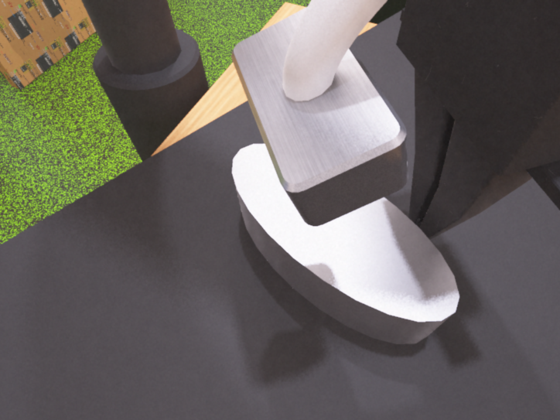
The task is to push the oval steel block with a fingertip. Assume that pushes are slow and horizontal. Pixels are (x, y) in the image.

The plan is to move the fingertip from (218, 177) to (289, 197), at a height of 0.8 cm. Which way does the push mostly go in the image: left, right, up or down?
right

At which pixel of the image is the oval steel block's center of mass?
(330, 239)

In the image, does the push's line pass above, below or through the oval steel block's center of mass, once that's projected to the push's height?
Above it

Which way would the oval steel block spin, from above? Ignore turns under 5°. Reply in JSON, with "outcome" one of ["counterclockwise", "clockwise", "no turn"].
{"outcome": "clockwise"}
